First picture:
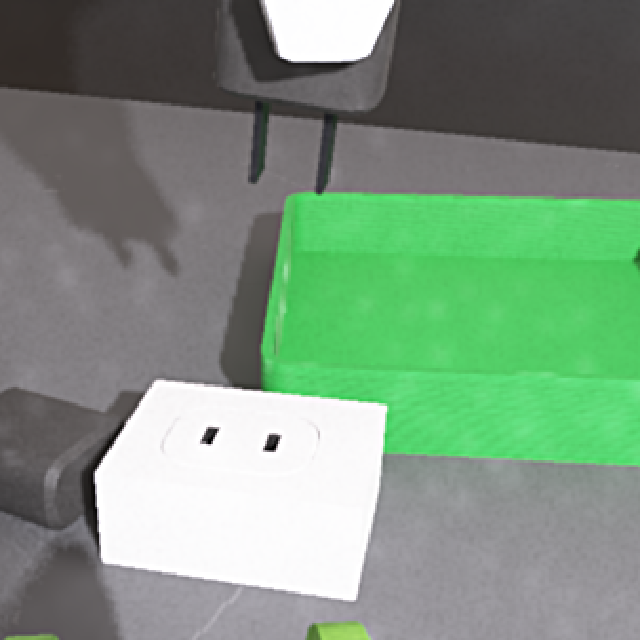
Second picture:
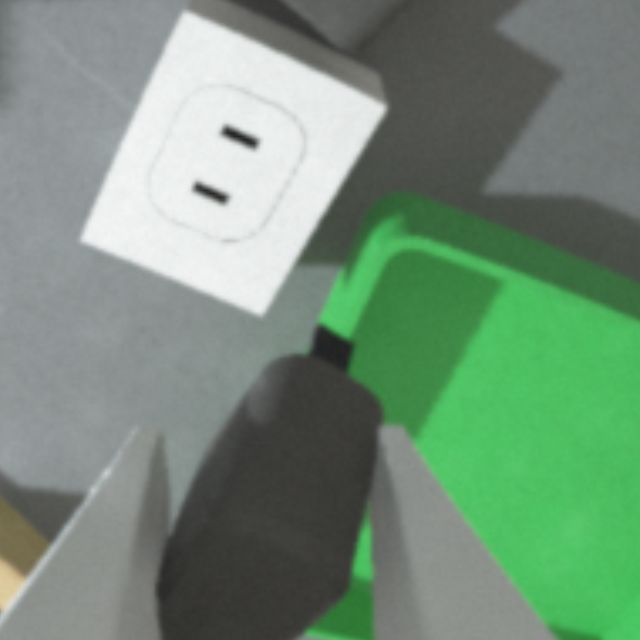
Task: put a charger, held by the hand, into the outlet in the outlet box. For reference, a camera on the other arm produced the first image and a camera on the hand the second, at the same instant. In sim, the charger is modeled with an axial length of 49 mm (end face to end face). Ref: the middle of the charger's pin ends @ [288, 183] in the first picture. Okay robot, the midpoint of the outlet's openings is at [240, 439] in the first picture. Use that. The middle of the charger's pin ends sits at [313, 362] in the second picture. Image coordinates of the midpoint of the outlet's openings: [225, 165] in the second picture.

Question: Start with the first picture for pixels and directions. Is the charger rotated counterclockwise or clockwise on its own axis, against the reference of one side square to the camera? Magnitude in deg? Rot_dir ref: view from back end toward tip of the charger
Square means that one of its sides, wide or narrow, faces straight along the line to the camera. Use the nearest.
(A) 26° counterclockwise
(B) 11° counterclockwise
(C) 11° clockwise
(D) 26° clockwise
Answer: C
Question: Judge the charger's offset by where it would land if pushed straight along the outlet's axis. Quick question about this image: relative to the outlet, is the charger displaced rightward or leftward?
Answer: It's displaced rightward.
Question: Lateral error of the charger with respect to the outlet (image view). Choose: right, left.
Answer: Right
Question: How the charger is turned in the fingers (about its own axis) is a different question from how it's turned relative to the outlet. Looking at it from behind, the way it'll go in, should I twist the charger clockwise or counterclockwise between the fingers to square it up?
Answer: counterclockwise
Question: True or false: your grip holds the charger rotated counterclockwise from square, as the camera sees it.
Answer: False
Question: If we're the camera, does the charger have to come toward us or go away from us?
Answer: toward us
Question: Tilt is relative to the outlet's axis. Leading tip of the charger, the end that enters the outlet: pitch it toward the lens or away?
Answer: Toward the lens
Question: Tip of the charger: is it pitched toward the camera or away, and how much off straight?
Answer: Away, 10°
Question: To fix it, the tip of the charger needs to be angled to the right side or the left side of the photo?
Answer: It needs to be angled to the right side.
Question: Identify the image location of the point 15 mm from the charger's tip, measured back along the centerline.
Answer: [297, 104]
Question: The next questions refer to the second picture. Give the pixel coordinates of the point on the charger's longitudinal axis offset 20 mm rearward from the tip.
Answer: [286, 447]
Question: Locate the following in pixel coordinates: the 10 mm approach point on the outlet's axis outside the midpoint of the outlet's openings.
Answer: [220, 187]
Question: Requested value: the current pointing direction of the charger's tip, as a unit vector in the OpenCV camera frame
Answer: [0.22, -0.69, 0.69]
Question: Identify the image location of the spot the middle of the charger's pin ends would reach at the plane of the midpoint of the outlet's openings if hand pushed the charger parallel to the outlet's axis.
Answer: [313, 228]
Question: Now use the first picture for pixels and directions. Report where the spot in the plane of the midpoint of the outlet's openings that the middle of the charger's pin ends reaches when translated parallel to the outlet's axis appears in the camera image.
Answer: [281, 394]
